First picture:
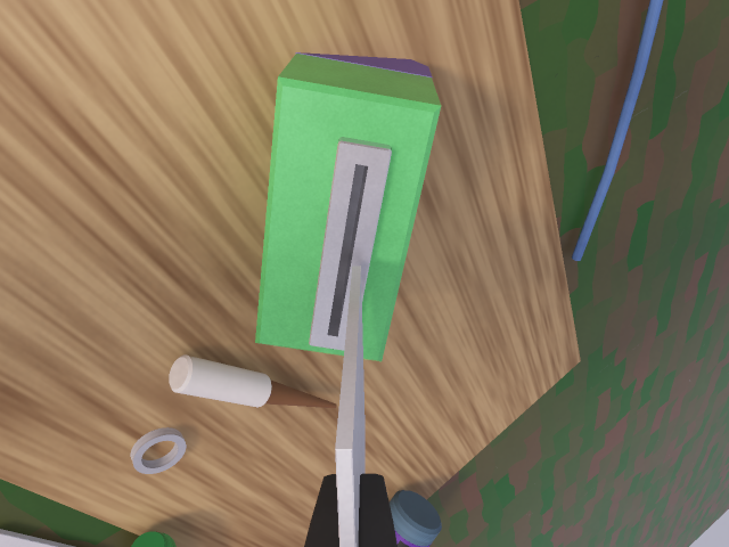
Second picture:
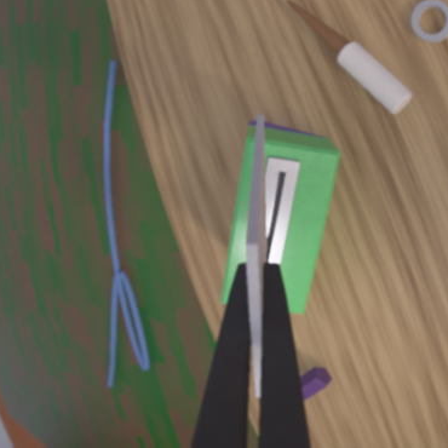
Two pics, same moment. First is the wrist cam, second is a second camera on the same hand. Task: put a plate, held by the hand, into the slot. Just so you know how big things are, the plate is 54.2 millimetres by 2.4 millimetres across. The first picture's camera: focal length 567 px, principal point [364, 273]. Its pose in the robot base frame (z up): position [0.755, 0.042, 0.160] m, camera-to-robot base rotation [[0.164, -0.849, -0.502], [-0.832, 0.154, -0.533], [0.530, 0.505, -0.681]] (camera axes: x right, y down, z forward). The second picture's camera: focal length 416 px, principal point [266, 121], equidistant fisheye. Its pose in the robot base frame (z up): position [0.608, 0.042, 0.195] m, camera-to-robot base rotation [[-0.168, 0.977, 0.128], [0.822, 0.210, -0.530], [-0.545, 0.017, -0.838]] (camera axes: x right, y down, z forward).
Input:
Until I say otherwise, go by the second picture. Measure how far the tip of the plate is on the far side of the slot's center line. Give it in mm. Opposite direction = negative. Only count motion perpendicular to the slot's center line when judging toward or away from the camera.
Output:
-27

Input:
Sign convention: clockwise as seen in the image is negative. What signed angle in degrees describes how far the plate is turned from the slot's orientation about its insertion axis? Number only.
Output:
11

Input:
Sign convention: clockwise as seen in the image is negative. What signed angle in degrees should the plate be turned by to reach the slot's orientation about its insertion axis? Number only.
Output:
-11

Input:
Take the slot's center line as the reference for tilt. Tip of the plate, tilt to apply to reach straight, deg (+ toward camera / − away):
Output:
-11°

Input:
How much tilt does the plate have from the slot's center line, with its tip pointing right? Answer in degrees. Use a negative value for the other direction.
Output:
+2

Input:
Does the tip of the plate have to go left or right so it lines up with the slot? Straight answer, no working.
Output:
Right

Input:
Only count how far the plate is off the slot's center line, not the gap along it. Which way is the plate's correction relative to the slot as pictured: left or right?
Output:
Right
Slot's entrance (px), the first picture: [346, 257]
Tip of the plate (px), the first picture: [359, 354]
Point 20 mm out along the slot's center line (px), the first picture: [341, 296]
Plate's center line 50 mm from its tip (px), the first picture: [354, 466]
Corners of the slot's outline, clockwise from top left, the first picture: [355, 164], [368, 166], [338, 336], [327, 335]
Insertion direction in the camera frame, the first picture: [0.03, -0.50, 0.86]
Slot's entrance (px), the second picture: [271, 231]
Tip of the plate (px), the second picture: [262, 178]
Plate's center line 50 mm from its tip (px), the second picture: [259, 255]
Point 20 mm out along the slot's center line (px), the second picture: [272, 250]
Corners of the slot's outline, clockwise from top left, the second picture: [278, 170], [286, 172], [264, 285], [257, 284]
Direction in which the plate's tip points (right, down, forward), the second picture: [0.01, -0.32, 0.95]
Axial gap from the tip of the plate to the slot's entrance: 10 mm
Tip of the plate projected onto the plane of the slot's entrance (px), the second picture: [262, 172]
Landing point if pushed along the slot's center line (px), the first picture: [360, 334]
